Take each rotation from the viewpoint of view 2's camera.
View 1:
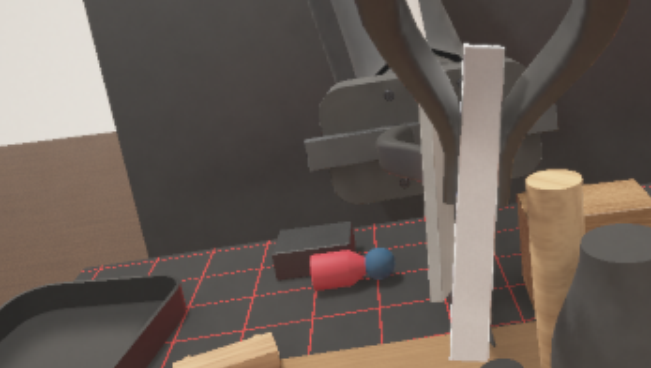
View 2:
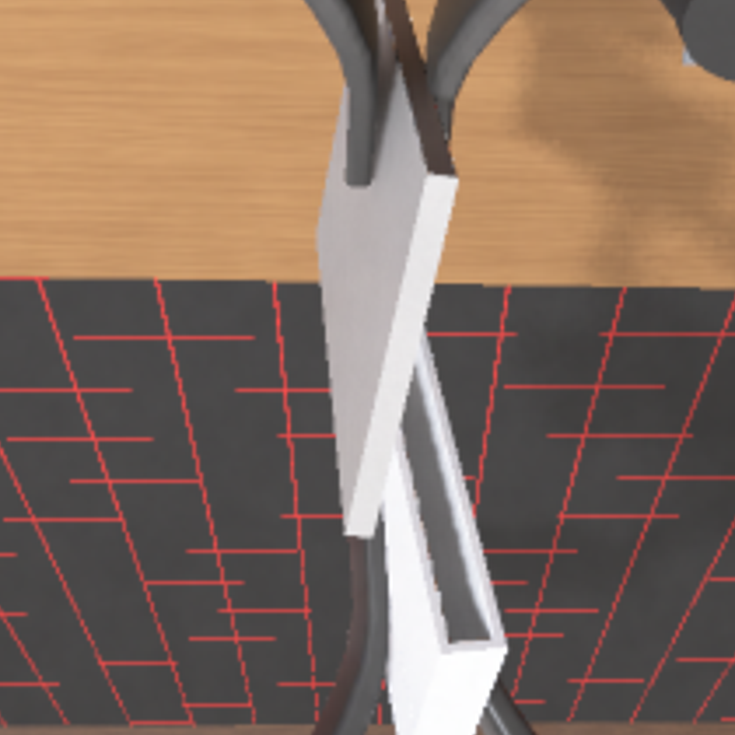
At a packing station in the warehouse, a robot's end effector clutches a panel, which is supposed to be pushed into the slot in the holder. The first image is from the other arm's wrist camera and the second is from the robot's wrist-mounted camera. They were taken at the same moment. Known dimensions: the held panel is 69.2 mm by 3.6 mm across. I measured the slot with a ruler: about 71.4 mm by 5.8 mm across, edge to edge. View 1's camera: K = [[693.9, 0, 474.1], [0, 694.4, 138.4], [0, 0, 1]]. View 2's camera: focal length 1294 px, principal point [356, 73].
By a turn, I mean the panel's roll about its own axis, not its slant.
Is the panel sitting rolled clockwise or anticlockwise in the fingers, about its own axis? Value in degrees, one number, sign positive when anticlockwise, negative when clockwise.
+6
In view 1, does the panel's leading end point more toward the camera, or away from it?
toward
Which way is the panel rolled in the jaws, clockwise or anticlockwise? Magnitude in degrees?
anticlockwise, 6°
